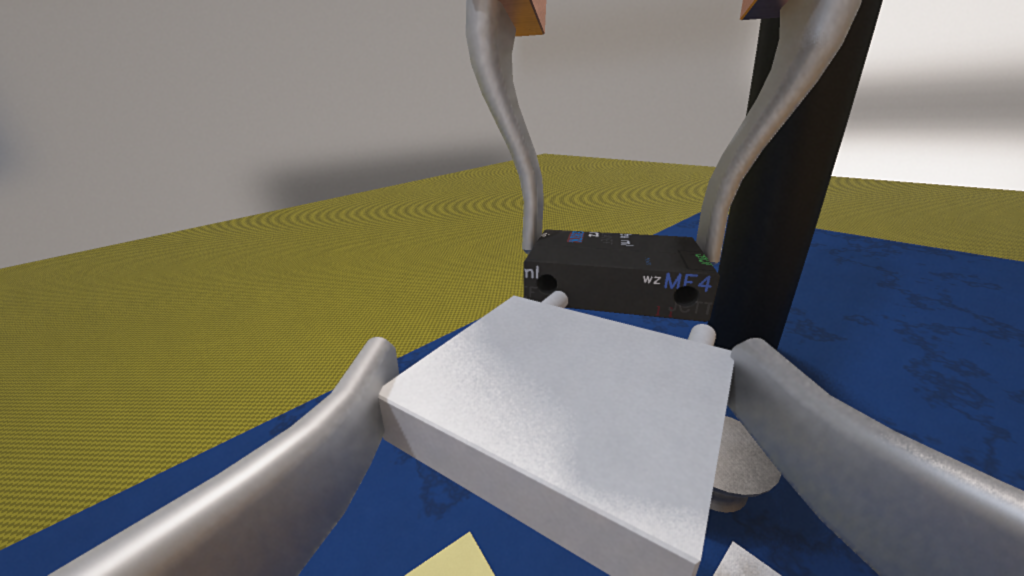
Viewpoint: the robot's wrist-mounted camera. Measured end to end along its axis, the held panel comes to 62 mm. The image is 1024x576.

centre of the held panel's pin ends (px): (625, 314)
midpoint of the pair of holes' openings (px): (613, 290)
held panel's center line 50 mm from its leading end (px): (536, 432)
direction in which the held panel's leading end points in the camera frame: [0.55, -0.36, 0.76]
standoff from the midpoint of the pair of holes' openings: 0.0074 m
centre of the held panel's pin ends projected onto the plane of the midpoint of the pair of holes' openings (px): (624, 302)
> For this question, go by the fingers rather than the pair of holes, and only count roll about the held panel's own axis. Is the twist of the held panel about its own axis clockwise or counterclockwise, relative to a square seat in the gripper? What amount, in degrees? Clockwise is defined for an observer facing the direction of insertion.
counterclockwise, 1°
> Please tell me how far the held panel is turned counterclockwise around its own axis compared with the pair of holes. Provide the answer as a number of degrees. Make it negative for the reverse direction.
0
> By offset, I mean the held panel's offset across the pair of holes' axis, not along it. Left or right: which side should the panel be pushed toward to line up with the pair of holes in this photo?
left
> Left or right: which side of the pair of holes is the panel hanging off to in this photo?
right
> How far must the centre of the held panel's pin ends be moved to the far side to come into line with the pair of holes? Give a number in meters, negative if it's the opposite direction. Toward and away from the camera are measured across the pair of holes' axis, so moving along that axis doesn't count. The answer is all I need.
-0.0040
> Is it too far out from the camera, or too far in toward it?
Too far out from the camera, 4.0 mm.
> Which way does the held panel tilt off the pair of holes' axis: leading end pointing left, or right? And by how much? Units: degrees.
right, 18°
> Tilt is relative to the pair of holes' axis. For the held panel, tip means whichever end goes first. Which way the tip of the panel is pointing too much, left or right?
It points too much to the right.
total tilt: 18°
